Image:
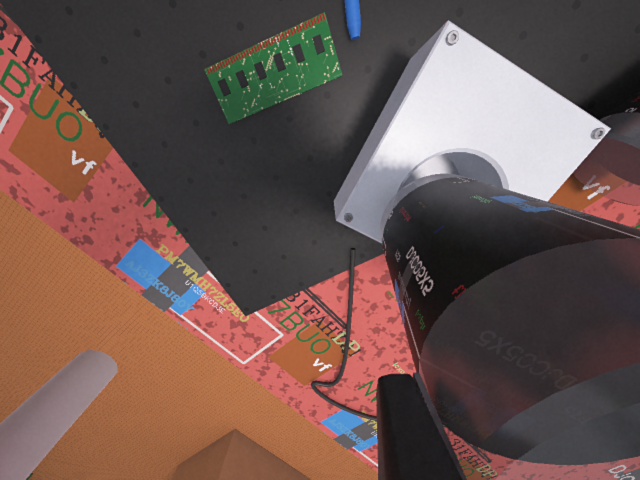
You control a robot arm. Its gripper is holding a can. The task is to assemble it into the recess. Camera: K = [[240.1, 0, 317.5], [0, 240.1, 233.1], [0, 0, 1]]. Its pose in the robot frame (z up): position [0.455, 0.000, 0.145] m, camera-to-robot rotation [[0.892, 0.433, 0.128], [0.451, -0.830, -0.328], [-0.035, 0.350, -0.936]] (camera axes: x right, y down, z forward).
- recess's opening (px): (449, 207)
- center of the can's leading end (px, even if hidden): (434, 227)
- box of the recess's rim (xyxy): [396, 152, 505, 254]
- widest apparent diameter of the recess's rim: 115 px
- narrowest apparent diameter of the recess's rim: 95 px
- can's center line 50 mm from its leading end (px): (476, 272)
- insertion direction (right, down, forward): [0.04, -0.35, 0.94]
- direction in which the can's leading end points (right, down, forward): [0.14, -0.35, 0.93]
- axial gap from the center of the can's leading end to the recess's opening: 9.5 mm
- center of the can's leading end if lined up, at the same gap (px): (458, 211)
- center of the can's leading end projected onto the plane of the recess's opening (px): (427, 222)
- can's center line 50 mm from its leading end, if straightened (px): (491, 272)
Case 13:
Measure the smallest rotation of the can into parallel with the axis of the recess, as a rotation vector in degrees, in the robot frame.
[-3, 5, 0]
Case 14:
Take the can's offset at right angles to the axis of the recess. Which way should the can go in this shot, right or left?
It should go right.
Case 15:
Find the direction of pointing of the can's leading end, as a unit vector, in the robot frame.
[0.09, 0.05, -0.99]
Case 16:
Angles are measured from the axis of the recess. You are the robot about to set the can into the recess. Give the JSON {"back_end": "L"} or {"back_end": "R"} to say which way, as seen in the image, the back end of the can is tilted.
{"back_end": "L"}
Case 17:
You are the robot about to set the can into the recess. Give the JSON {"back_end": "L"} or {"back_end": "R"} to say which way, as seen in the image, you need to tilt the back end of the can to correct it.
{"back_end": "R"}
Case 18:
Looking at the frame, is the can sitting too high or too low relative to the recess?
Too low
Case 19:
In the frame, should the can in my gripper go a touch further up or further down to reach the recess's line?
up
